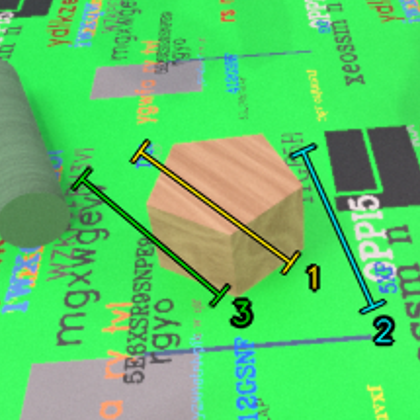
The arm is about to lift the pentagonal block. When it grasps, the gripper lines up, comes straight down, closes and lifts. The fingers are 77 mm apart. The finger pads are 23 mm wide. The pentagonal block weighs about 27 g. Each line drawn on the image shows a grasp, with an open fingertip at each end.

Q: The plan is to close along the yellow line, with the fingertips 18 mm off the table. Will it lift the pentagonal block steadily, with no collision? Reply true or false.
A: true
